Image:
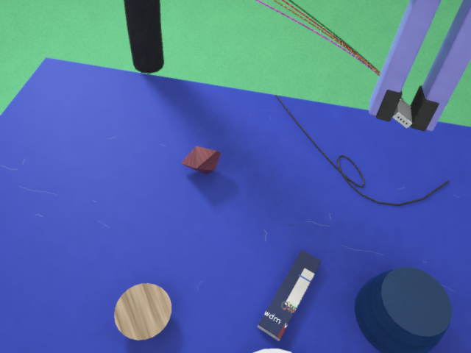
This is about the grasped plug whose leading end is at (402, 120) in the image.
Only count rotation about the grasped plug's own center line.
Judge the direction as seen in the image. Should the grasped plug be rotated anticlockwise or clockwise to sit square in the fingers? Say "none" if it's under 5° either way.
Anticlockwise
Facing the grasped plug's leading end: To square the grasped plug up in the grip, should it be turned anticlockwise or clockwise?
Anticlockwise
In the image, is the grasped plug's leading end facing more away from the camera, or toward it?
Toward
